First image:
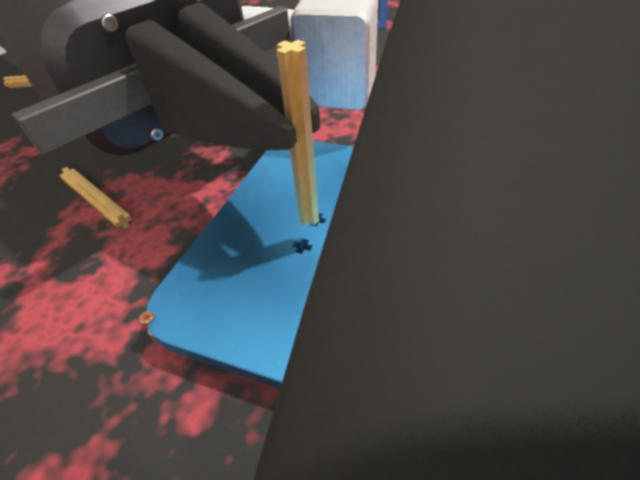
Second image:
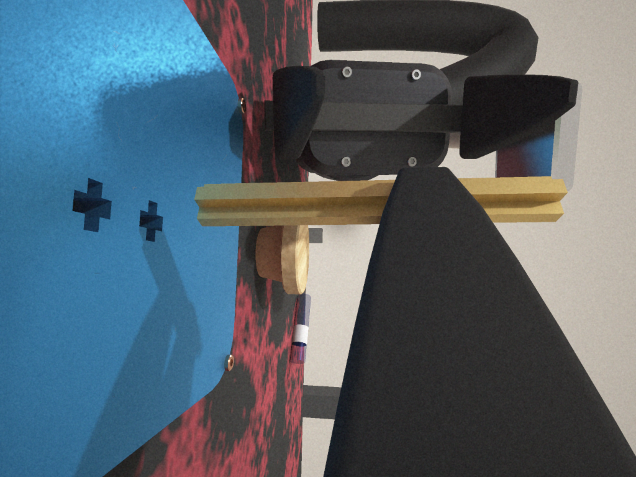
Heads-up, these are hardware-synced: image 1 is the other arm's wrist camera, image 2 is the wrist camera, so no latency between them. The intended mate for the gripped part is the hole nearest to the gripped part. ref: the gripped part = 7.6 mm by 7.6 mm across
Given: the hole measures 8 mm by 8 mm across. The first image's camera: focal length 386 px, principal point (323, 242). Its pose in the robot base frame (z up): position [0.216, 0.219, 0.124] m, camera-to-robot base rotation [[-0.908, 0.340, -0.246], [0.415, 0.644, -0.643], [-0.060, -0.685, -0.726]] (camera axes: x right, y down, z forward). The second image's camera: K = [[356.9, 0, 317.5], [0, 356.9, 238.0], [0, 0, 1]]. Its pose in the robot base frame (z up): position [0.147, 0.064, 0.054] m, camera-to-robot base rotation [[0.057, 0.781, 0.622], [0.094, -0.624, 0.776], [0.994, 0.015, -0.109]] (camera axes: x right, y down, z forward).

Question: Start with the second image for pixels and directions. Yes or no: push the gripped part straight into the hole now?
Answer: No. Turn the gripped part 22 deg counterclockwise, as seen from its tail end. Shift the gripped part 3.2 mm toward the bottom of the picture and 3.2 mm to the far side. Then push it straight in.
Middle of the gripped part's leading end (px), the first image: (308, 218)
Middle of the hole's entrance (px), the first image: (302, 246)
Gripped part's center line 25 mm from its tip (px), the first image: (303, 164)
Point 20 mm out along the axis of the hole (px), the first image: (296, 208)
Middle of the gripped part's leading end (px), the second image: (203, 205)
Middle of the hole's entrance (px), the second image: (151, 221)
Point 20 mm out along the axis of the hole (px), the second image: (249, 222)
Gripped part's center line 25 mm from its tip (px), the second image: (337, 202)
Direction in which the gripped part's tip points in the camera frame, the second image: [-1.00, 0.01, 0.08]
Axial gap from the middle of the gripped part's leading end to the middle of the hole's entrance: 12.2 mm
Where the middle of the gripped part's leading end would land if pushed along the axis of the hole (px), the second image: (141, 204)
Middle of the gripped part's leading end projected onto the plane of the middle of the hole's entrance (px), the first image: (311, 240)
